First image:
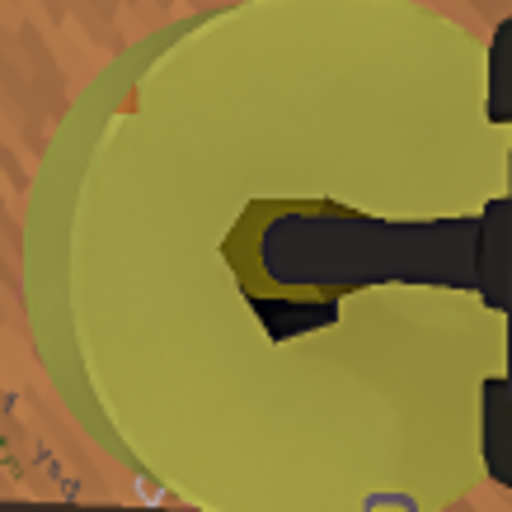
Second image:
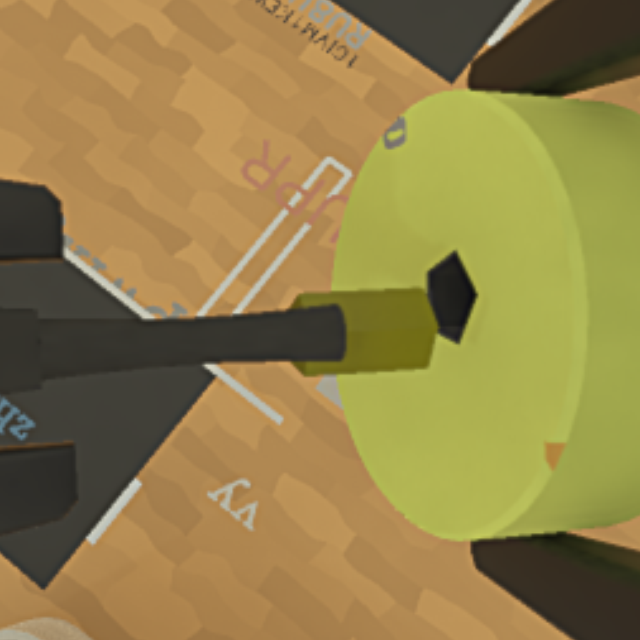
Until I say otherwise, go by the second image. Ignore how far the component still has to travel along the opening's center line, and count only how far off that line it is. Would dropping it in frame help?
No

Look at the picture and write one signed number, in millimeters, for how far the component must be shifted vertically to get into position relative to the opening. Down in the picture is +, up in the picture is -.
-3.0 mm

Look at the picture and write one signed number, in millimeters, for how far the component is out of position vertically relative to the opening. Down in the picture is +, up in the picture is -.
+3.0 mm

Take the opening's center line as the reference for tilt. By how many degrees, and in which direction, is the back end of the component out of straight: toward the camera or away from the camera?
8°, away from the camera

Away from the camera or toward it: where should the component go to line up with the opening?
Away from it

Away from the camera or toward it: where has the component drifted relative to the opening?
Toward it

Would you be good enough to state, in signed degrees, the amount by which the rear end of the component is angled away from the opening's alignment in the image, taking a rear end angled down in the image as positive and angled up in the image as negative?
+2°
